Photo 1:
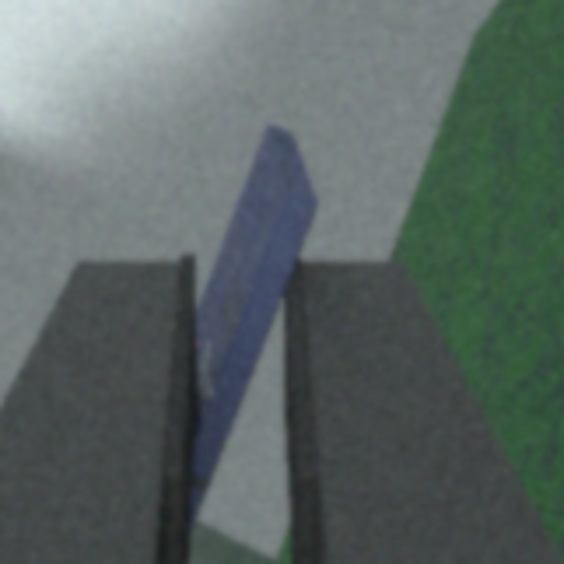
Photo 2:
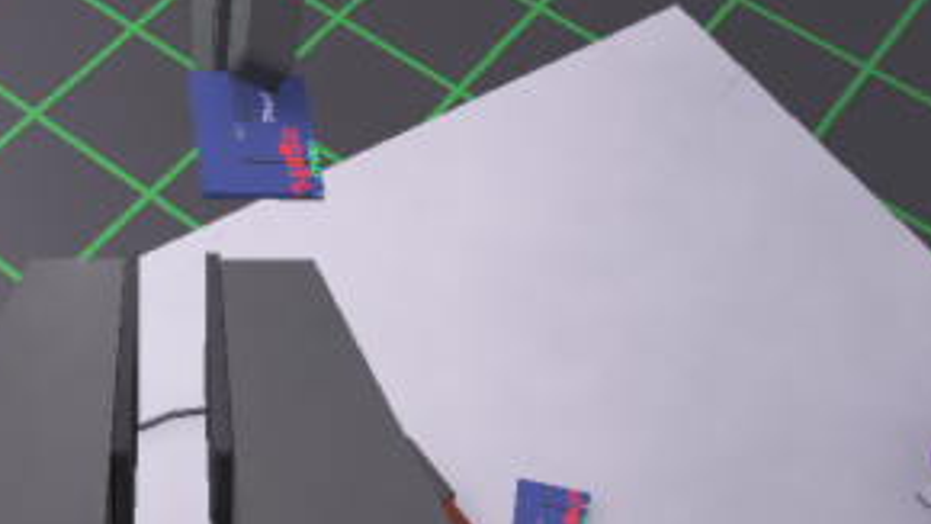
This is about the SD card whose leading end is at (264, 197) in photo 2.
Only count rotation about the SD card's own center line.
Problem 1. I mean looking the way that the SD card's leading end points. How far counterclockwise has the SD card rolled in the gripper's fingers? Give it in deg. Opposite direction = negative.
-21
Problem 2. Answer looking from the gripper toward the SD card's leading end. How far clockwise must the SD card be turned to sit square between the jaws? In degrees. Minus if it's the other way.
-21
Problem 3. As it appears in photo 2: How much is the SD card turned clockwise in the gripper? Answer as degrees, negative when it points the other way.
-21
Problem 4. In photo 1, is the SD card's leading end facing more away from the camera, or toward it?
Away
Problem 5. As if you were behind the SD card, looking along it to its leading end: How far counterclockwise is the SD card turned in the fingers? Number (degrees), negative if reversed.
-21
